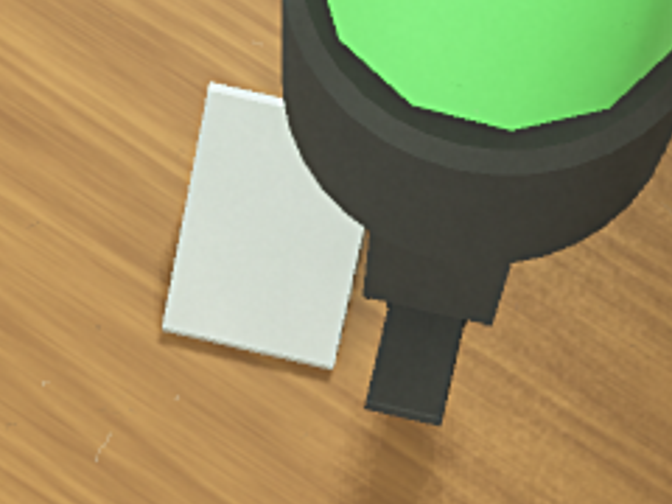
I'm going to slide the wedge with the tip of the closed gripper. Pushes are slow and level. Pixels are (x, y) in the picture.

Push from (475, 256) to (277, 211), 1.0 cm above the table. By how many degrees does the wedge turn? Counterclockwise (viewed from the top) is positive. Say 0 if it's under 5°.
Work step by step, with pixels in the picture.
In the picture, it goes mostly left.
The center of mass is at (279, 208).
The push's line passes through the center of mass.
Pushing left, through the center of mass, slides it with almost no turn.
Answer: 0
